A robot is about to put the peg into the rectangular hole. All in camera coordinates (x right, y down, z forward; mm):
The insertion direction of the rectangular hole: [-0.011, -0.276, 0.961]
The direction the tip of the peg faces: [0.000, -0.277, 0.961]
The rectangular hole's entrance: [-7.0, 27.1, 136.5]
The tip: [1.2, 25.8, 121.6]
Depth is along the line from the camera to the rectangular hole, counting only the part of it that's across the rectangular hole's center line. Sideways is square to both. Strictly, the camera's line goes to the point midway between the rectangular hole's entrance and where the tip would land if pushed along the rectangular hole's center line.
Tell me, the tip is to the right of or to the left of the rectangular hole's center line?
Right
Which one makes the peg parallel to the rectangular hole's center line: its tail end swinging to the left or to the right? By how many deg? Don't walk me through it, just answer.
1° right
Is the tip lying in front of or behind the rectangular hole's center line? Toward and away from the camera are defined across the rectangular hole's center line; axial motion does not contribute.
In front
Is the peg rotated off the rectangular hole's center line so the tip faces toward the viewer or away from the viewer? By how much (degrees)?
0°
